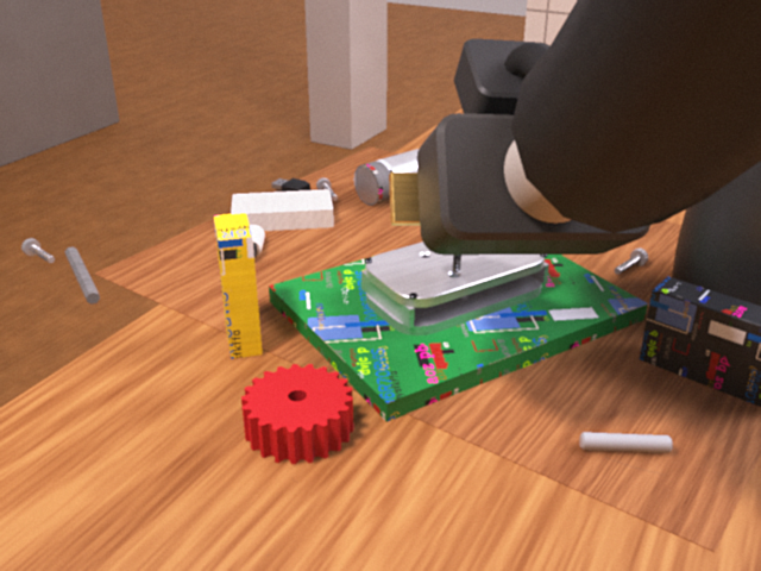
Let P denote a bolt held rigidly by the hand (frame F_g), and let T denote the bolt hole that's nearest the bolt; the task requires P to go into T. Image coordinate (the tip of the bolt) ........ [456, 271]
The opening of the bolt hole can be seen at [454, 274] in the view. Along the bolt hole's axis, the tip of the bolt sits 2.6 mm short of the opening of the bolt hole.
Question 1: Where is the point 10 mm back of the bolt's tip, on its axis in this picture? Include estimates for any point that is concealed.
[457, 255]
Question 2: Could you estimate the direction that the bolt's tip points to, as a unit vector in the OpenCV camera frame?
[-0.02, 0.88, 0.48]
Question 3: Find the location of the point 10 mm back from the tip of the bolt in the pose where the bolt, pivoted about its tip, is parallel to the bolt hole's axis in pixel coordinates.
[457, 255]
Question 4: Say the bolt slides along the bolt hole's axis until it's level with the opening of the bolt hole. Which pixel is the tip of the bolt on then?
[456, 275]
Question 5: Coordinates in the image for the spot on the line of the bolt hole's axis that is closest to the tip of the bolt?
[454, 270]
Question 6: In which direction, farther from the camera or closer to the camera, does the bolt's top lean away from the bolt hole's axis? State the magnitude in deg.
Unclear from this view: somewhere between 6 degrees closer and 27 degrees farther. A closer look or another angle would help.
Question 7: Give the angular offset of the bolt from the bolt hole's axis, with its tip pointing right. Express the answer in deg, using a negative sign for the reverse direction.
-1
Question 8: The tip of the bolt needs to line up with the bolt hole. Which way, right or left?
Left
